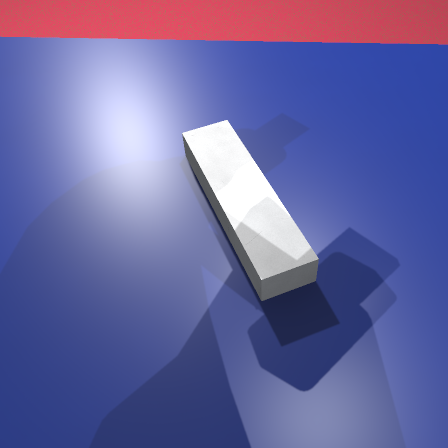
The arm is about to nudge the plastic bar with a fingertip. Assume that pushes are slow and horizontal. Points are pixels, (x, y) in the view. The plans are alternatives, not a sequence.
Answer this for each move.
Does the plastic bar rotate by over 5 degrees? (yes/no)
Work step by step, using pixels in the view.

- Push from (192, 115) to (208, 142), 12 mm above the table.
Center of mass: (242, 199)
The line of the push goes through the center of mass.
That leaves almost no lever to turn it.
Answer: no

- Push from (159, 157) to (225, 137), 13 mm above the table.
Center of mass: (242, 199)
Looking along the push, its line passes 68 mm left of the center of mass.
Pushing on the left turns it clockwise.
Answer: yes

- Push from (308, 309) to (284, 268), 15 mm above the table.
Center of mass: (242, 199)
The line of the push goes through the center of mass.
That leaves almost no lever to turn it.
Answer: no

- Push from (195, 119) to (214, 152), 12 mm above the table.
Center of mass: (242, 199)
The line of the push goes through the center of mass.
That leaves almost no lever to turn it.
Answer: no
